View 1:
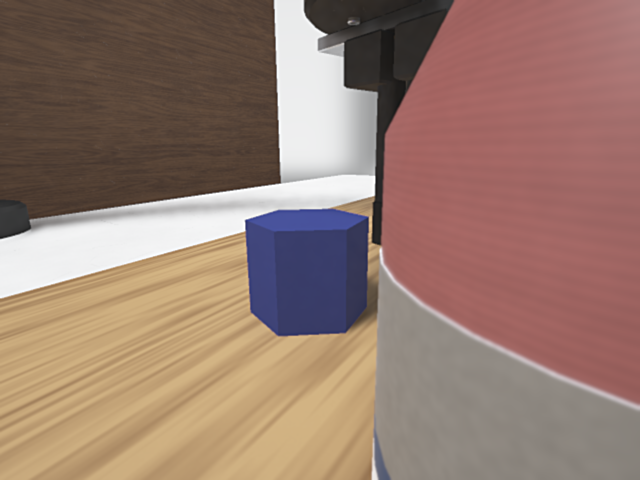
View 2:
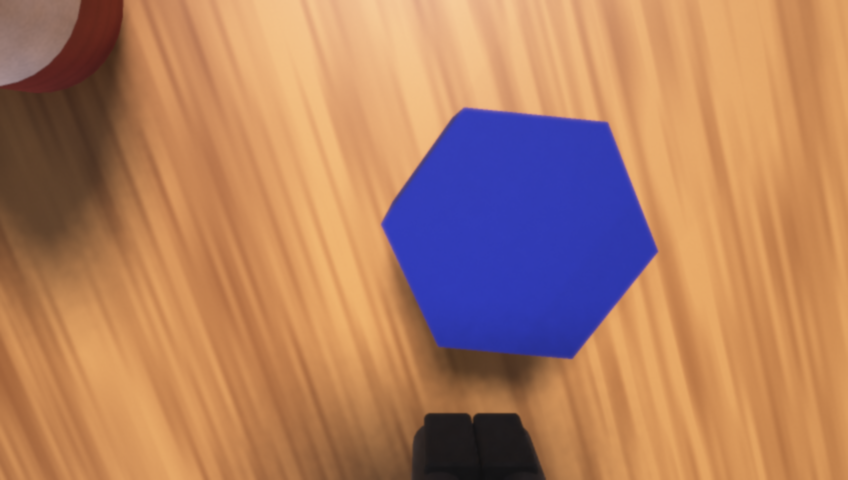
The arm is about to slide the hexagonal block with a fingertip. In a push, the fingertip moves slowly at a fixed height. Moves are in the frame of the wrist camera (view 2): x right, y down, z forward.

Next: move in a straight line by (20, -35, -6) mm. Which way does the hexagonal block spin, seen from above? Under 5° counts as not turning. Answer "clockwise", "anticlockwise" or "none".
anticlockwise

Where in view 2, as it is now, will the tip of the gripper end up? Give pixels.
(576, 291)

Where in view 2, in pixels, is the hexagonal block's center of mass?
(504, 222)
